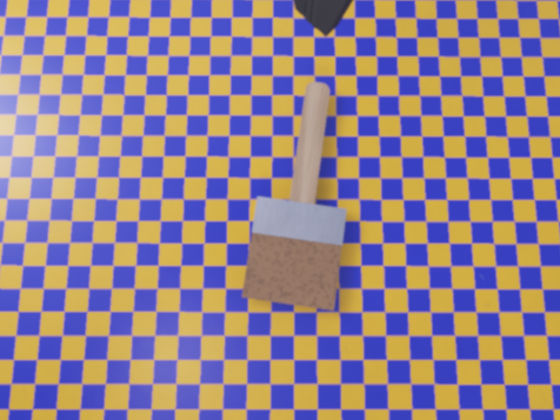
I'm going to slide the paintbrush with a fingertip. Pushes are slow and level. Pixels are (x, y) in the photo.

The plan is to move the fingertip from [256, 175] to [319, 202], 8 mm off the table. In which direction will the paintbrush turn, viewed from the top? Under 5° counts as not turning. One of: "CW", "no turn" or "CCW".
CW
